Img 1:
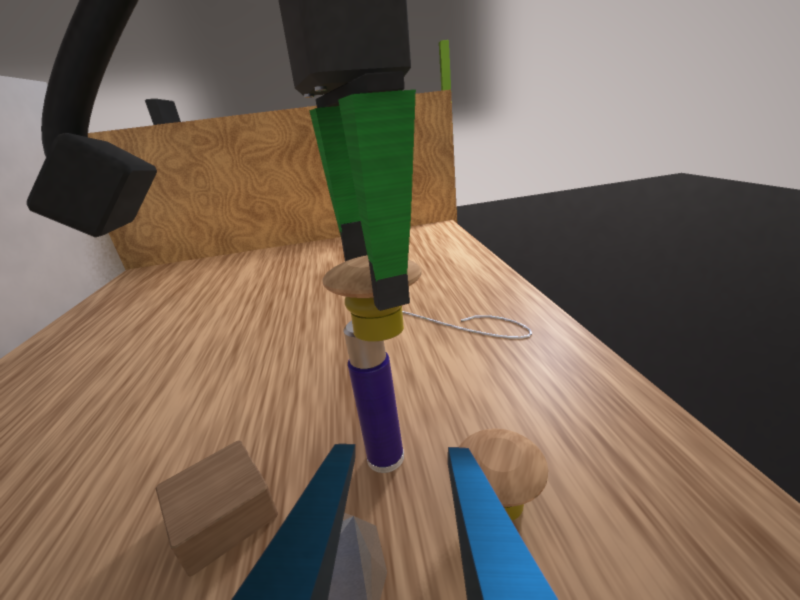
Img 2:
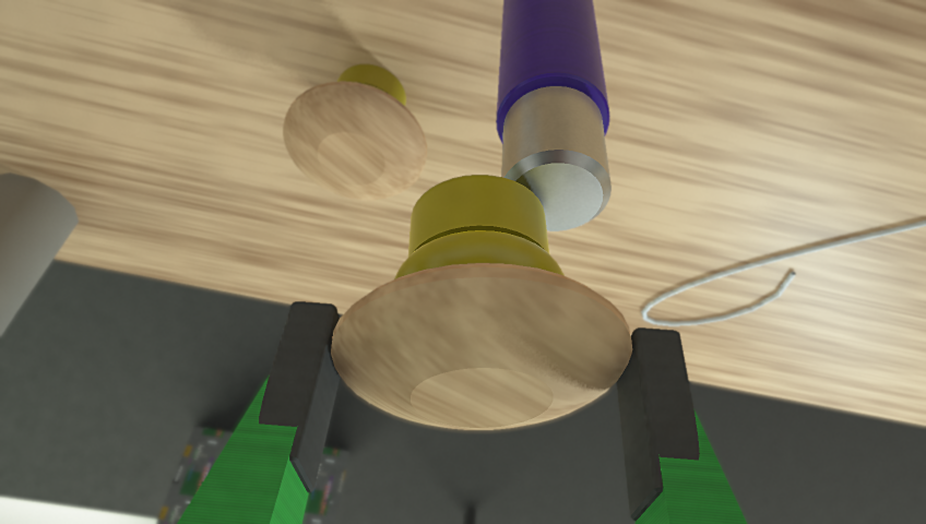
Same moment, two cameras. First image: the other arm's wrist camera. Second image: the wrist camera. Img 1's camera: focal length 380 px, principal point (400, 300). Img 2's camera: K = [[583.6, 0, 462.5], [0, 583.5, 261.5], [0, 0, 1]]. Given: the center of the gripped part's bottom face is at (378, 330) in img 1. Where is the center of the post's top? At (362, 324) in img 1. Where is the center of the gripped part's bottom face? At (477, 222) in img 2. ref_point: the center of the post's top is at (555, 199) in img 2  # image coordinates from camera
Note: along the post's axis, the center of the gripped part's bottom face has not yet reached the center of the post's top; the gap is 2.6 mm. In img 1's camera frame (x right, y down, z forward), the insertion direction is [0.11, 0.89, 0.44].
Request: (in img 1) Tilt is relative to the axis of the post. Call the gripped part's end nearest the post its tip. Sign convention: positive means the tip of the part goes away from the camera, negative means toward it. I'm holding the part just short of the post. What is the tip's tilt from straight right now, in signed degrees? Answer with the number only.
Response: -5
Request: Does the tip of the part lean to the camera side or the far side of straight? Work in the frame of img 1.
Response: It leans to the camera side, by 5°.
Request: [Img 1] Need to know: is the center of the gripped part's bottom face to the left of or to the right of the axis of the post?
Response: right
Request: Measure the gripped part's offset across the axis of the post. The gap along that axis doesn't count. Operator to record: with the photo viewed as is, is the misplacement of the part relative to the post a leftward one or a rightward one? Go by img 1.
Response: Rightward
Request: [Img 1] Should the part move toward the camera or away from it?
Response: away
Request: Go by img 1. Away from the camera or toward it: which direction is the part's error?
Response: Toward the camera.
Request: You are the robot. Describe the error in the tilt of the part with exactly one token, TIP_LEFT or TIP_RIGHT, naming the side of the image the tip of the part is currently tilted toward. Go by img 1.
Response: TIP_LEFT
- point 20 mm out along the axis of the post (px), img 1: (357, 297)
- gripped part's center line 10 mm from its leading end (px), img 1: (377, 315)
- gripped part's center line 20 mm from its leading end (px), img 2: (479, 293)
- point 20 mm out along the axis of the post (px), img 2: (558, 266)
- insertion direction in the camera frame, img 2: [0.07, -0.76, 0.65]
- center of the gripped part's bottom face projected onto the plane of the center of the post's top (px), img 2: (478, 214)
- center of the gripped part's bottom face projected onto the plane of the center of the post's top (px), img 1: (379, 333)
